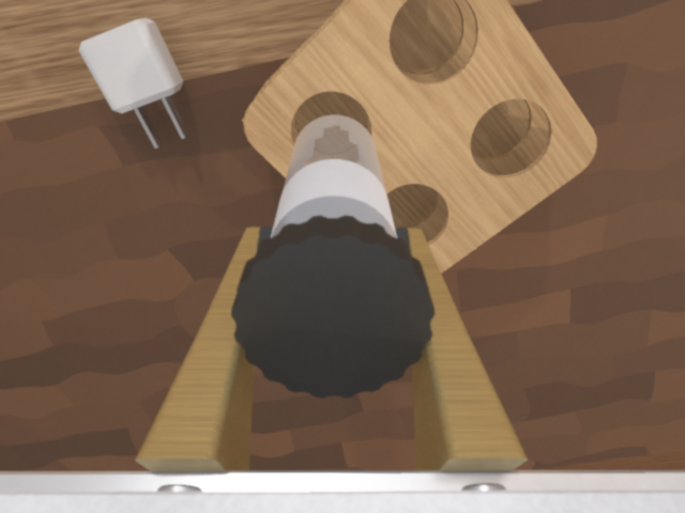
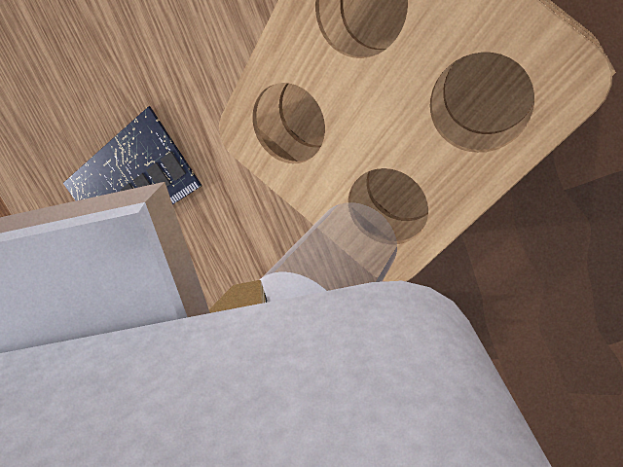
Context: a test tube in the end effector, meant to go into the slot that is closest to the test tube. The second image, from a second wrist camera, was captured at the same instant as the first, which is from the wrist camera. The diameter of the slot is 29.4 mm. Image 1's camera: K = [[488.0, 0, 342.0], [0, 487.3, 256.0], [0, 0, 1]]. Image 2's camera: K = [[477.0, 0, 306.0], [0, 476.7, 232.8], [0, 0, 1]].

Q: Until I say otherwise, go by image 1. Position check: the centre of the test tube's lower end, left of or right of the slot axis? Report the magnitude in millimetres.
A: 1.3 mm right
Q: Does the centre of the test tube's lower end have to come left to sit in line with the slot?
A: Yes
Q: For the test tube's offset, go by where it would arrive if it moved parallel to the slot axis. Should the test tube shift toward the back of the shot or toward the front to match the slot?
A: Toward the back
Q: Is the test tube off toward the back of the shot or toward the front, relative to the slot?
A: Toward the front
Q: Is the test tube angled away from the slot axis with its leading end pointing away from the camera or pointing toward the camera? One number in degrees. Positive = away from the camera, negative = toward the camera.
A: 0
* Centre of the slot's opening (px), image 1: x=331, y=133
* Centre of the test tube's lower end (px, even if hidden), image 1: x=334, y=155
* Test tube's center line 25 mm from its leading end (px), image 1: x=334, y=185
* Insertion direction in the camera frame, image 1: [-0.01, -0.49, 0.87]
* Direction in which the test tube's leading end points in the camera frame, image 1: [-0.01, -0.49, 0.87]
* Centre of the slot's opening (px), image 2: x=386, y=207
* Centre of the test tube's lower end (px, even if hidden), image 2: x=357, y=239
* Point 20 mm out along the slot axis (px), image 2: x=368, y=232
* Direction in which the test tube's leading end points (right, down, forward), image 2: [0.42, -0.43, 0.79]
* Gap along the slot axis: 28.3 mm
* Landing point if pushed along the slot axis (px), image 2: x=384, y=204
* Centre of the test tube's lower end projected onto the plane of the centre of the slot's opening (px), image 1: x=334, y=131
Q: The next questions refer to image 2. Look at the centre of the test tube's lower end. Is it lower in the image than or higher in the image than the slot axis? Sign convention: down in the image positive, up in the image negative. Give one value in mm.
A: -1.1
